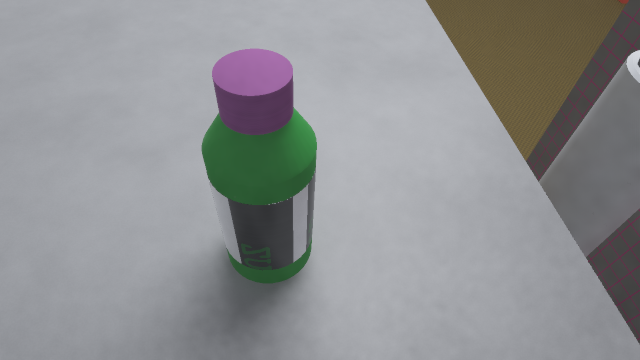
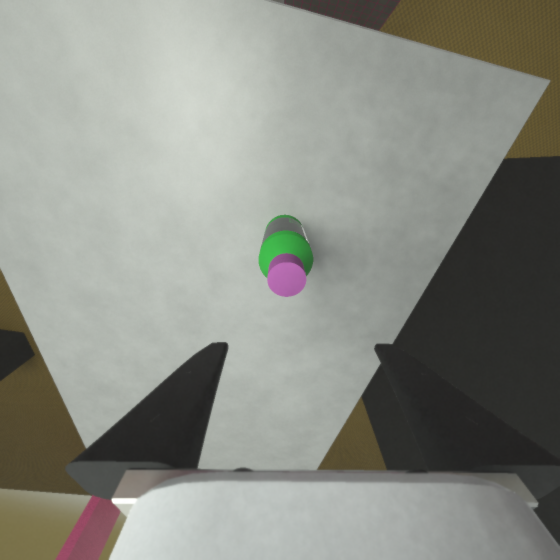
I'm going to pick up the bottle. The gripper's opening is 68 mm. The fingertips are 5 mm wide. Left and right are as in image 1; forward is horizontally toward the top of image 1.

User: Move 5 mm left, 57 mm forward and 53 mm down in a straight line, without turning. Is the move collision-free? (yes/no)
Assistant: yes
